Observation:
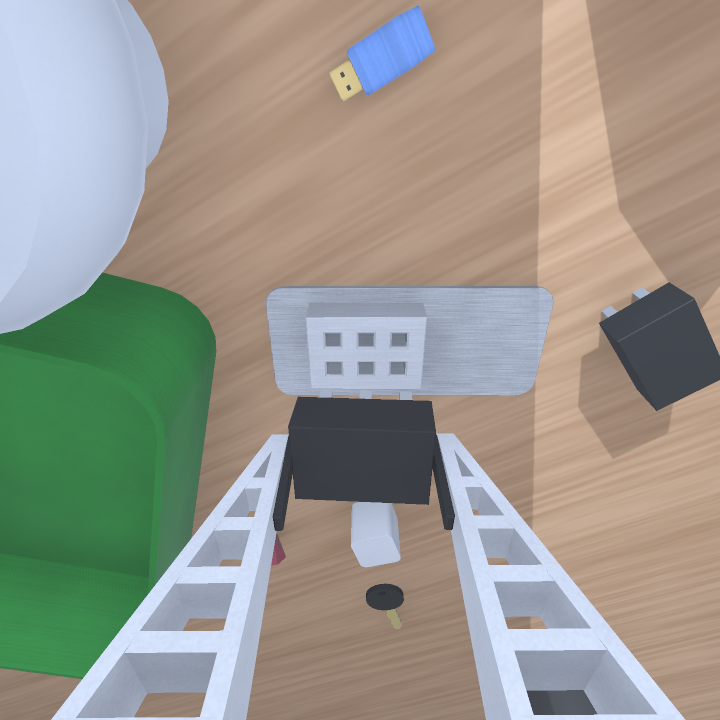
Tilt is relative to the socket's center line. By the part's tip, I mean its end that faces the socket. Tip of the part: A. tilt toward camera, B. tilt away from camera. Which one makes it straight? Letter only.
A

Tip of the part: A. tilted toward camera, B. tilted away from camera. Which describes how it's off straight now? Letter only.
B

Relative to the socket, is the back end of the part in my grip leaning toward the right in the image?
No

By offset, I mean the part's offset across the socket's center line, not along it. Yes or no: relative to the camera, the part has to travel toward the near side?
Yes

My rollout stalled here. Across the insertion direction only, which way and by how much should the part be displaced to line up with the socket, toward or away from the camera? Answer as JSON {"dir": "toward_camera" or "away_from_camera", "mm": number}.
{"dir": "toward_camera", "mm": 2.5}
